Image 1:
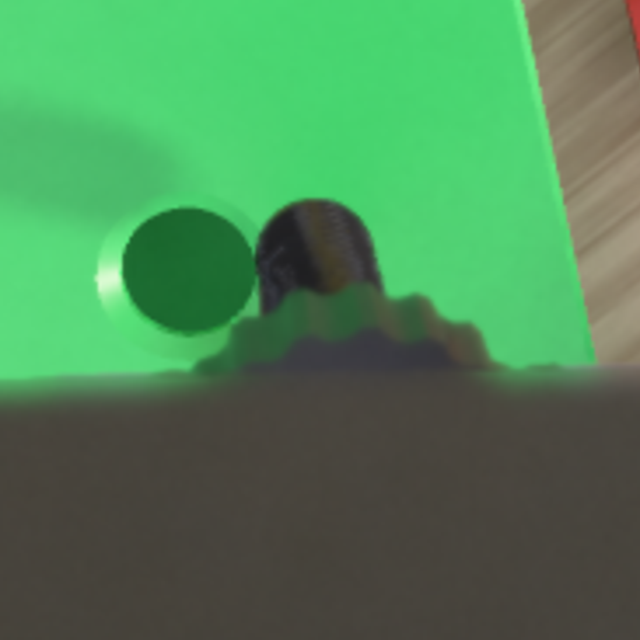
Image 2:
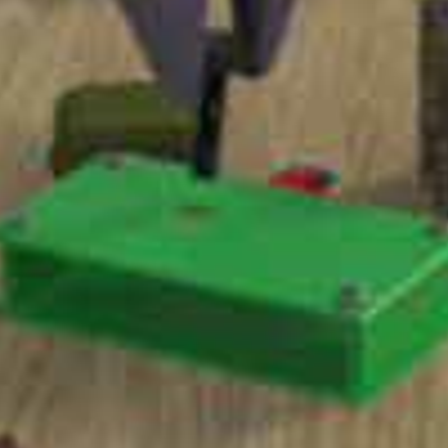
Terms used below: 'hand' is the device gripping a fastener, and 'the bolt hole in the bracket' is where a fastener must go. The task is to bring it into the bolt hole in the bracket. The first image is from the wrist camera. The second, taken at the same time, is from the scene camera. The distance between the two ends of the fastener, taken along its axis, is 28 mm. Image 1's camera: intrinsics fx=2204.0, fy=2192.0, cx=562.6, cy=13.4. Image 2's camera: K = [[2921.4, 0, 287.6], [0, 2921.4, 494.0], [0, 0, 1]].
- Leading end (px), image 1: x=313, y=251
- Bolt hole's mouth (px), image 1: x=186, y=276
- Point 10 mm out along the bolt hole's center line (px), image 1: x=162, y=339
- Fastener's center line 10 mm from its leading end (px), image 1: x=326, y=328
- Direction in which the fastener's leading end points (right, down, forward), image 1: [-0.17, -0.24, 0.96]
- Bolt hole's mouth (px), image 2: x=190, y=213
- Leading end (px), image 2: x=203, y=176
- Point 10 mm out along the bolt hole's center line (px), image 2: x=188, y=165
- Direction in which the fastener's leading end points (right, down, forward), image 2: [-0.10, 0.89, 0.45]
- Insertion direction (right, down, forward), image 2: [0.02, 0.88, 0.48]
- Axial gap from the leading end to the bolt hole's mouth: 5 mm
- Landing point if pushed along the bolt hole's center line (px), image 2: x=204, y=199
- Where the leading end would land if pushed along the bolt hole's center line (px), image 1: x=318, y=225

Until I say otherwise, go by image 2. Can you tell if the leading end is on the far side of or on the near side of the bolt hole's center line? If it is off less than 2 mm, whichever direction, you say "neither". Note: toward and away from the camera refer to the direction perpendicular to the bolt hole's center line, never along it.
Far side

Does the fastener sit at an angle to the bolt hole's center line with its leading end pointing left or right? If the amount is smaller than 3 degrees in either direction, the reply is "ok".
Left

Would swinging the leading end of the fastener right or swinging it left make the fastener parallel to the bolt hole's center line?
Right

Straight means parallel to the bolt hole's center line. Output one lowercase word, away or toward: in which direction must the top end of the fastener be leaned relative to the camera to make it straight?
toward

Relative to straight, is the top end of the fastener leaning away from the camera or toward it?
It leans 2 degrees away from the camera.

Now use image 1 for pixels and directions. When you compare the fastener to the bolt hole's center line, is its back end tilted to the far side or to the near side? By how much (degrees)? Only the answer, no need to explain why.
2 degrees to the far side

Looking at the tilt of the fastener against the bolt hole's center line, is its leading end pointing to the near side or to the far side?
Near side
